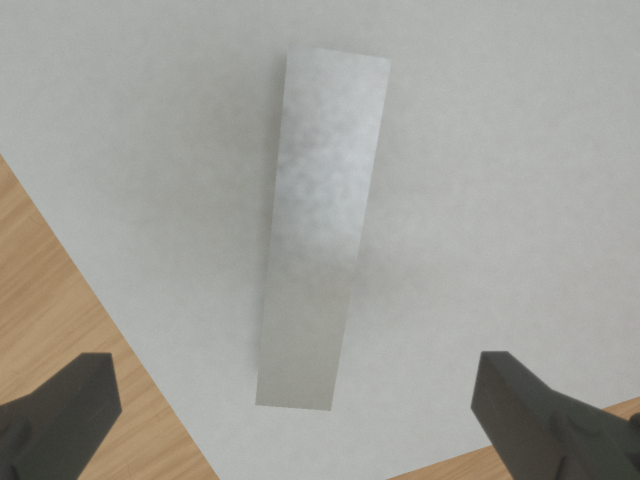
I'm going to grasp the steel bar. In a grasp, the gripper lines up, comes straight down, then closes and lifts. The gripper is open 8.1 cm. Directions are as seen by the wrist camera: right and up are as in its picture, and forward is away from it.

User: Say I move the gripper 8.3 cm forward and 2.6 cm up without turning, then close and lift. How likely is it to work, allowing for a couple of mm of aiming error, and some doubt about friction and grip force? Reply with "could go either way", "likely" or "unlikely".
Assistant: could go either way

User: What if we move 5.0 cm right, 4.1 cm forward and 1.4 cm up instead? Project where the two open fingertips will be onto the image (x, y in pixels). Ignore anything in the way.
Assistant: (334, 291) and (565, 292)

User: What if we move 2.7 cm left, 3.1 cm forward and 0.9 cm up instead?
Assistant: (89, 312) and (349, 313)

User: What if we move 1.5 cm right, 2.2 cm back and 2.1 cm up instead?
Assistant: (130, 306) and (618, 307)

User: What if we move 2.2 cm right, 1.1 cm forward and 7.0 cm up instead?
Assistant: (229, 87) and (542, 96)

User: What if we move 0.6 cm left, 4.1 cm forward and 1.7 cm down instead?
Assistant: (169, 382) and (404, 380)

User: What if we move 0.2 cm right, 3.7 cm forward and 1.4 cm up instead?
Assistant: (188, 294) and (432, 295)
